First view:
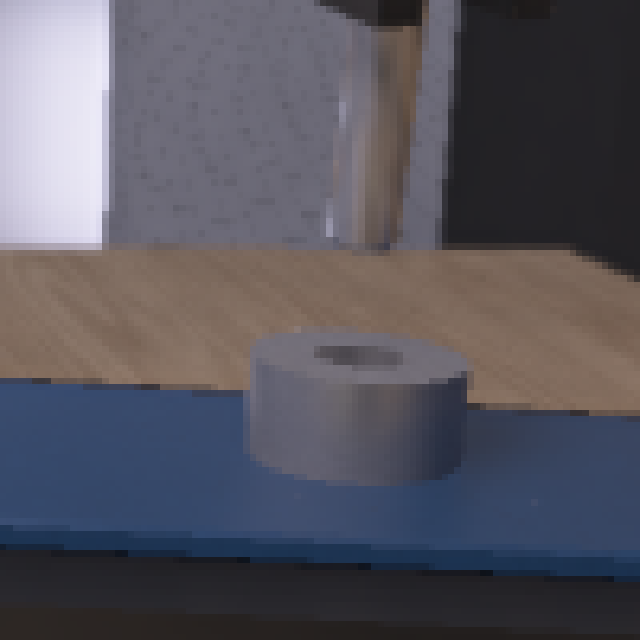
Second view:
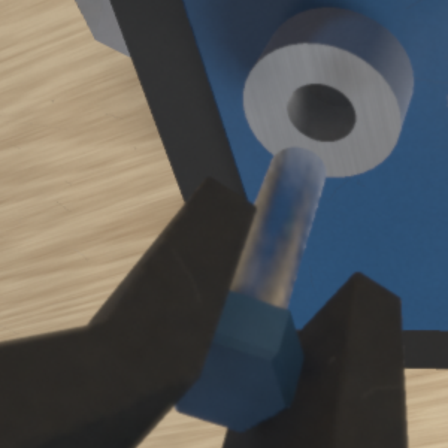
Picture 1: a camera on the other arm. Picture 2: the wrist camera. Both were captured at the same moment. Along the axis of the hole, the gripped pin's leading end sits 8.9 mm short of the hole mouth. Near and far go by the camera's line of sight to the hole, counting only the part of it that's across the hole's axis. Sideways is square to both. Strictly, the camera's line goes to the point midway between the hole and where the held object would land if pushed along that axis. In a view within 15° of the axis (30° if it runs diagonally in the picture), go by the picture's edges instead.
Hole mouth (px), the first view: [361, 355]
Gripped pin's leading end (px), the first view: [361, 245]
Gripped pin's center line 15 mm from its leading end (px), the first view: [384, 54]
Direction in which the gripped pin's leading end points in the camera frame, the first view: [-0.12, 0.89, 0.44]
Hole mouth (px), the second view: [321, 113]
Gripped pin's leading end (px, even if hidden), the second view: [299, 166]
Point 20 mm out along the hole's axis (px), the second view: [266, 234]
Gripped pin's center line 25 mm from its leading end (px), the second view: [238, 345]
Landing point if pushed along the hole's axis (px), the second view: [321, 117]
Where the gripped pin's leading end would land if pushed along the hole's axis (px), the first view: [353, 355]

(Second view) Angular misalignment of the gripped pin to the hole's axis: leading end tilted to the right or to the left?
Left

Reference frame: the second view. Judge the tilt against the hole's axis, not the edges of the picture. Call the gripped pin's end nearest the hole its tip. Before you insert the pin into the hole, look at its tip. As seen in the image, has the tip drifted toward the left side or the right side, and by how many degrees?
The left side, 3.3 degrees

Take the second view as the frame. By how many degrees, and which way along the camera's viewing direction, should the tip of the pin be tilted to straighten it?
4.8° toward the camera

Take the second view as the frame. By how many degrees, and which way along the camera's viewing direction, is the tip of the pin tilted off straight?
4.8° away from the camera

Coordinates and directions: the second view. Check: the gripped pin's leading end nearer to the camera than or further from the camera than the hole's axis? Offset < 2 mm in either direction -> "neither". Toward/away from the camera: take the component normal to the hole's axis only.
neither

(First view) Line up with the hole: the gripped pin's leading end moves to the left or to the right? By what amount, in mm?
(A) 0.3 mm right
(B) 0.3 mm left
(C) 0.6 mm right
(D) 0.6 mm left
C

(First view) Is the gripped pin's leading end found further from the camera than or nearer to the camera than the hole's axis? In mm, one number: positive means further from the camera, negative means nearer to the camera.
0.1
